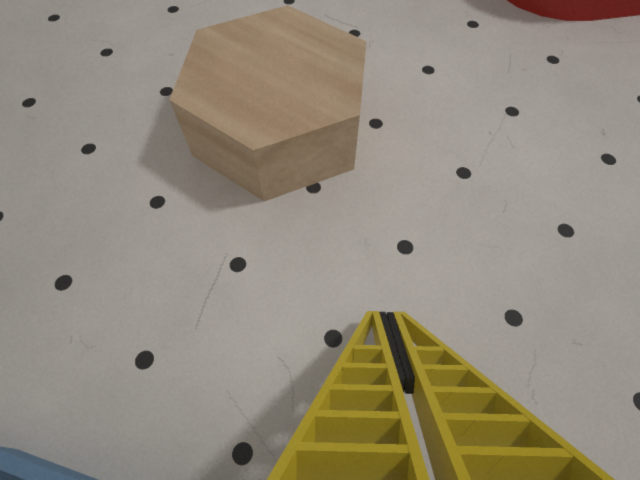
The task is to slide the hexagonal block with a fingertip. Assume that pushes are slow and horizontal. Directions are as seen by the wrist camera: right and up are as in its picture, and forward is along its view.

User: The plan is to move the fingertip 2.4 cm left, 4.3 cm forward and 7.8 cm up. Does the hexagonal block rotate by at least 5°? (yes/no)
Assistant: yes

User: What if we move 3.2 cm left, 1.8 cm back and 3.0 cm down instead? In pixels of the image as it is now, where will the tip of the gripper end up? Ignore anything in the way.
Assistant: (274, 441)

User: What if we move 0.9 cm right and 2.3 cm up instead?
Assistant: (415, 242)

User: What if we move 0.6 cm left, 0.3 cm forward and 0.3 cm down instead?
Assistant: (364, 325)
